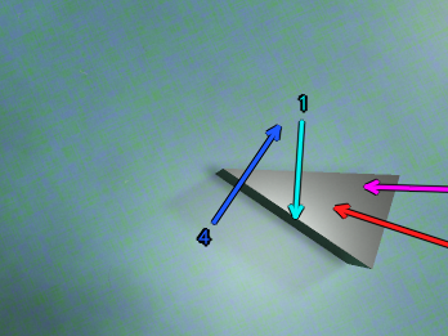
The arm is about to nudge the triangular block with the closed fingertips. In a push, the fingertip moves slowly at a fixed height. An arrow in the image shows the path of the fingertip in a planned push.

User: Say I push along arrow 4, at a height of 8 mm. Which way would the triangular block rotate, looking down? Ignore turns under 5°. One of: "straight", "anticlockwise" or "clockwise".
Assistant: clockwise
